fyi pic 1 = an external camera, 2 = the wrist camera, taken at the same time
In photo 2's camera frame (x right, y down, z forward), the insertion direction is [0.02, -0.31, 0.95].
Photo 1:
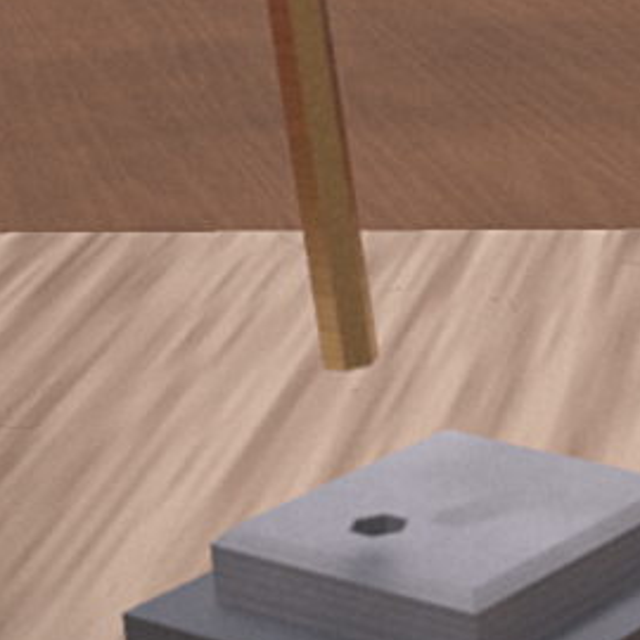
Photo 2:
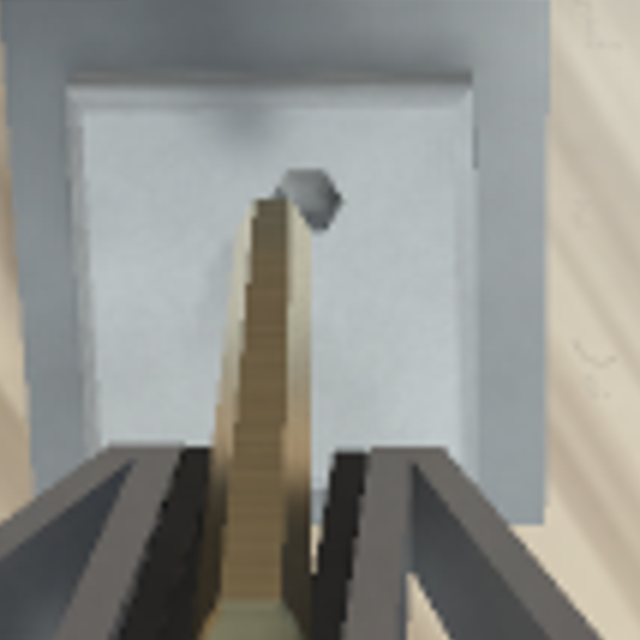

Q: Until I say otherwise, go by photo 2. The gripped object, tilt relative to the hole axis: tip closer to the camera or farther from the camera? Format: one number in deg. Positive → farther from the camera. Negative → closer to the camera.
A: 2
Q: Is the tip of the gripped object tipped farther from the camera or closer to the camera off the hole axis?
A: Farther
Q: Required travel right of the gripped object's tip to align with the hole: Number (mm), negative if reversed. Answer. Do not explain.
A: 1.7
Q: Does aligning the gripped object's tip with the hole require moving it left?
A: No
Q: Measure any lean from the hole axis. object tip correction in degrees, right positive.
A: 4
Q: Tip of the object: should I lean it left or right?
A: Right.
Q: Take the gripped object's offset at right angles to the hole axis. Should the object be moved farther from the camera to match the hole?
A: Yes
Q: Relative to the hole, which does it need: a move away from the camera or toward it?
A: away
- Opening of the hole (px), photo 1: (378, 525)
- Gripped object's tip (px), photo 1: (352, 365)
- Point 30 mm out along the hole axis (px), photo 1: (353, 196)
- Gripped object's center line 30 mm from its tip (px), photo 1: (299, 16)
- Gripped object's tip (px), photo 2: (273, 228)
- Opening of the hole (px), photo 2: (306, 201)
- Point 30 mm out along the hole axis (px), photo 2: (270, 340)
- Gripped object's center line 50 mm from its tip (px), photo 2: (257, 532)
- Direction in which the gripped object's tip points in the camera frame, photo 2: [-0.05, -0.29, 0.96]
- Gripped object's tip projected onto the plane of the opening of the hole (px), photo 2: (292, 165)
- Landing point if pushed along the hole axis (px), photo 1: (365, 537)
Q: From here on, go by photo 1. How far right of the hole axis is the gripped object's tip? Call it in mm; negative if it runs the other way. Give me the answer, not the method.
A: -1.2
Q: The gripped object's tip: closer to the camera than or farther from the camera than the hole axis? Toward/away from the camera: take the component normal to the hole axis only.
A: Closer
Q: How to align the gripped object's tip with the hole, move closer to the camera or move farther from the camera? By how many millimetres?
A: Farther, 2.7 mm
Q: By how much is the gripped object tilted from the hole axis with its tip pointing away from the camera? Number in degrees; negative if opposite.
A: -2
